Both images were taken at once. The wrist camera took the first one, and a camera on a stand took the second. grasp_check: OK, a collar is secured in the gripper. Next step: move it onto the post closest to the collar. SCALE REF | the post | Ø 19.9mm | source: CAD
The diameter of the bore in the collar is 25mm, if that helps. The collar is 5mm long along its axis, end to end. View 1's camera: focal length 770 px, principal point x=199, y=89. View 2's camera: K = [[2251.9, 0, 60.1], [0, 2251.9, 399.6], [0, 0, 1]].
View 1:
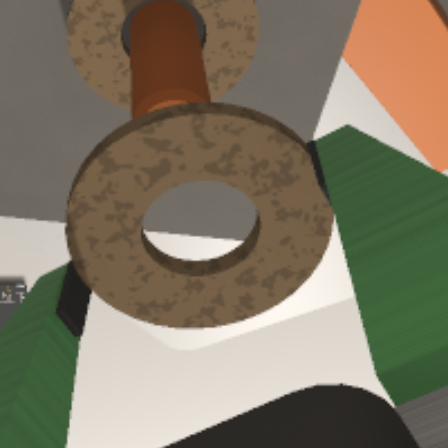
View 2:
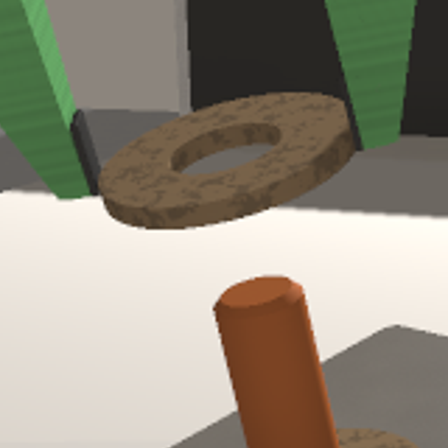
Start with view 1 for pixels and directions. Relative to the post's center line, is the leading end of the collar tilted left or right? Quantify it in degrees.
0°

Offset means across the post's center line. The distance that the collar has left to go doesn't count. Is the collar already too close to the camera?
No

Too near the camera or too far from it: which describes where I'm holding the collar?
Too far from it.

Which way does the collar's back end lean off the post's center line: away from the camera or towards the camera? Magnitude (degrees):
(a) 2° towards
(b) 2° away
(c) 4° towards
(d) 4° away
c

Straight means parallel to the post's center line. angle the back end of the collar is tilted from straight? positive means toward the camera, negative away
+4°

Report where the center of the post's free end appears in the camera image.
x=173, y=128

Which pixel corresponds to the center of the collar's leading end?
x=199, y=215

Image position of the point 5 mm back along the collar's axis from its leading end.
x=201, y=229

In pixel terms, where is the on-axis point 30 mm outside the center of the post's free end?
x=182, y=210

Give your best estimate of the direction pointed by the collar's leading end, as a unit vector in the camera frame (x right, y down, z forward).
[-0.08, -0.47, 0.88]

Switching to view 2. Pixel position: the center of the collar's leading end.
x=230, y=170

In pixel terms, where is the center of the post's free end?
x=256, y=290

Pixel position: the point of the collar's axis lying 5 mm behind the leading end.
x=224, y=148

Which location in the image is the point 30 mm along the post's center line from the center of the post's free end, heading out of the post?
x=225, y=160

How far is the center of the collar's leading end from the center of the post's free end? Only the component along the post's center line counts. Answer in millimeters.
25.7 mm

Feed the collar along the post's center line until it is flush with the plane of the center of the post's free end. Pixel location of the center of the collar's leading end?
x=256, y=279

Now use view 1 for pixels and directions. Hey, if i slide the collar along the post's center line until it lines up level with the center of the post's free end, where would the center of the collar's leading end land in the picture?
x=189, y=145
